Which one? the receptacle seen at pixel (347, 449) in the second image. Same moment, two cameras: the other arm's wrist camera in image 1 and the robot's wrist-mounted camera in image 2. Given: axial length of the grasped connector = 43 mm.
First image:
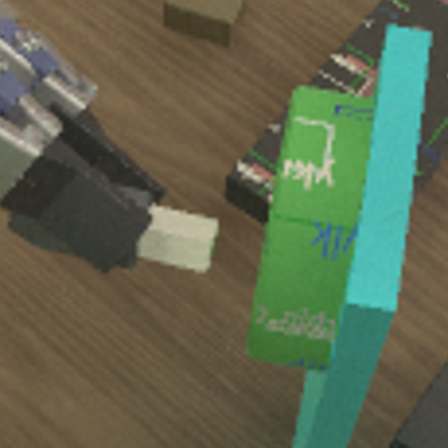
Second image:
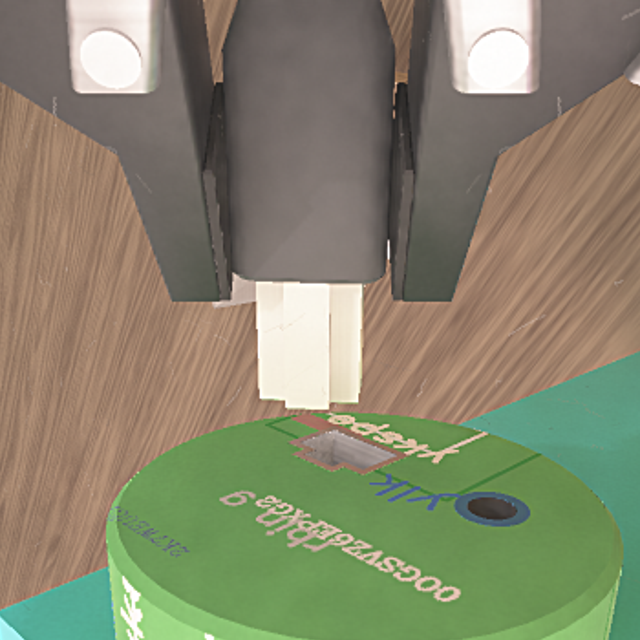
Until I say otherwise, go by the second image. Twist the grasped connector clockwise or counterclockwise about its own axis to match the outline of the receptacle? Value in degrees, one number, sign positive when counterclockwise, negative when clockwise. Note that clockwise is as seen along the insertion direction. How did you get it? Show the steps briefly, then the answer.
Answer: Across its leading end, its midline runs from (263, 389) to (360, 393)
Matched to the receptacle, that would run from (279, 378) to (346, 405)
So it's rolled about 40° counterclockwise
So: -40
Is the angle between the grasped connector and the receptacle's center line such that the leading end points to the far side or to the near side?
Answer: Far side
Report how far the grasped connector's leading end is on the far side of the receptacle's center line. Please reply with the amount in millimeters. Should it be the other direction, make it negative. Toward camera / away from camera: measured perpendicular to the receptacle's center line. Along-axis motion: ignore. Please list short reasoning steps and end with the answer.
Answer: The second image: leading end at (311, 391), receptacle at (347, 449)
The first image: leading end at (212, 248), receptacle at (258, 287)
Let g be the gap along the axis, d the offset away from the second image's camera, and s the offset to the right in the second image
s ≈ -4.8 mm
In the second image it looks 6.8 mm out along the axis: 0.92 g + 0.4 d + 0.01 s = 6.8
In the first image it looks -6.4 mm across the axis (down is positive): 0.95 d - 0.32 s = -6.4
Solving: g = 11.1 mm, d = -8.4 mm
So: -8.4
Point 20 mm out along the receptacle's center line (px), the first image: (168, 270)
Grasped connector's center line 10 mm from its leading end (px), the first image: (166, 237)
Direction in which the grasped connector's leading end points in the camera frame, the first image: [0.97, 0.23, -0.11]
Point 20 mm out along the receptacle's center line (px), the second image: (353, 302)
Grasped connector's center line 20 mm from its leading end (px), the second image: (311, 221)
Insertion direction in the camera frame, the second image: [-0.02, 0.91, 0.41]
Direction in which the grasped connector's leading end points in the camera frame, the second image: [-0.01, 0.89, 0.46]
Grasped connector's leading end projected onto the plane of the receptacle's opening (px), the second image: (310, 474)
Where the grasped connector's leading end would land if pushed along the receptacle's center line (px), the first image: (263, 257)
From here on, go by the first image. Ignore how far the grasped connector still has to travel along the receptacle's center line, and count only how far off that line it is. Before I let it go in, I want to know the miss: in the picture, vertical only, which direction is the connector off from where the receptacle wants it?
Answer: Up
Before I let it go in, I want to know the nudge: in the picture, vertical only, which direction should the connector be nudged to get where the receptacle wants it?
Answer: Down
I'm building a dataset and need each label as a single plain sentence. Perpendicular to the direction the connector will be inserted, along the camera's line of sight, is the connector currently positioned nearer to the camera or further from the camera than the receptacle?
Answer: It is positioned nearer to the camera.
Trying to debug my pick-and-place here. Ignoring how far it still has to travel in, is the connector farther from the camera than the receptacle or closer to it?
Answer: Closer
